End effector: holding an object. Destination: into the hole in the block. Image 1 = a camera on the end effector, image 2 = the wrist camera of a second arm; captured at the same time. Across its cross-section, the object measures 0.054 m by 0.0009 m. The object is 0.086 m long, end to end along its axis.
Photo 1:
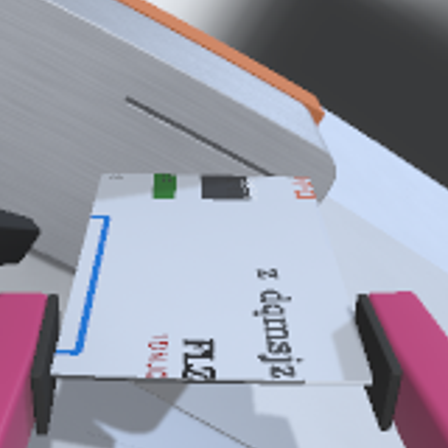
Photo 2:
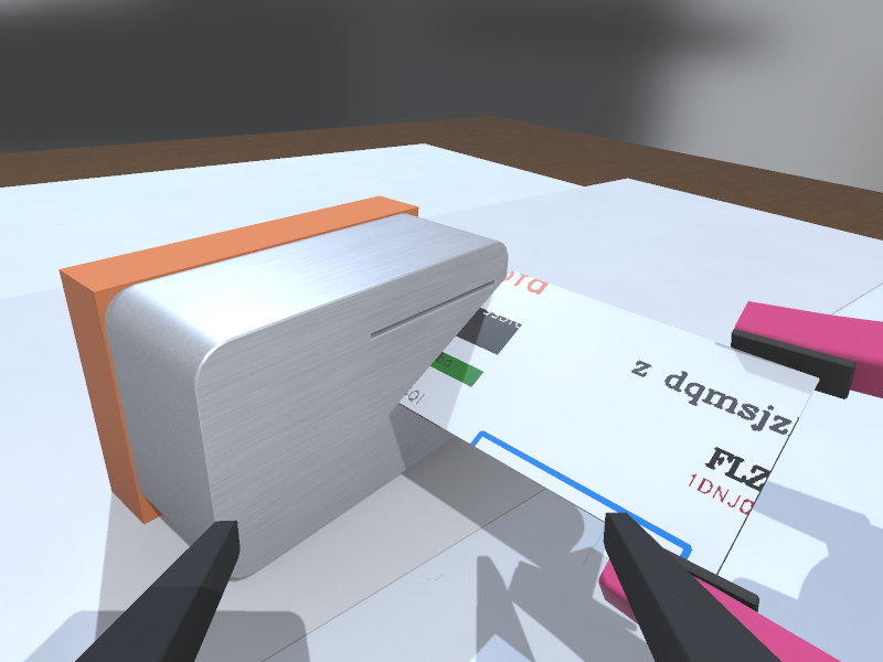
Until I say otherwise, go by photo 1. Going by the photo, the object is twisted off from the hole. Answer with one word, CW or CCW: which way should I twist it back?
CW
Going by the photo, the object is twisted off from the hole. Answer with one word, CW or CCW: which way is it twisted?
CCW
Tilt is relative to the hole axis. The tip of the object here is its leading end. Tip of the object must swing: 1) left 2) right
1
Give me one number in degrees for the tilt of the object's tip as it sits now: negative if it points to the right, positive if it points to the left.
-2°
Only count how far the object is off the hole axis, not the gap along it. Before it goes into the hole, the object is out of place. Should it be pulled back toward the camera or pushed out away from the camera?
Pulled back
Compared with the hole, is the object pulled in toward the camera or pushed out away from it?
Pushed out
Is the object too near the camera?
No
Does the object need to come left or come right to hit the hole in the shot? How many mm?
Right, 3.7 mm
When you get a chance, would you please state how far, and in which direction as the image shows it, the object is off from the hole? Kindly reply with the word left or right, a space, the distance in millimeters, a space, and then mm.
left 3.7 mm
